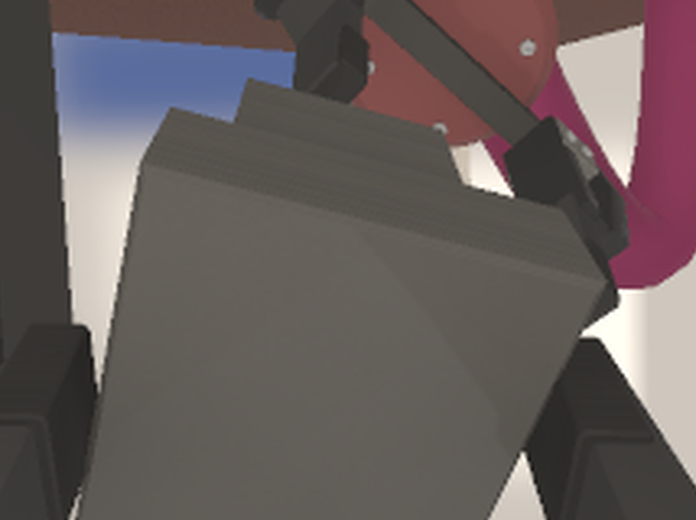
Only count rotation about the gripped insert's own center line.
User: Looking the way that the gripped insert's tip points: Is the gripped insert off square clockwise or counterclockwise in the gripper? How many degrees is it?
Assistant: Clockwise, 14°
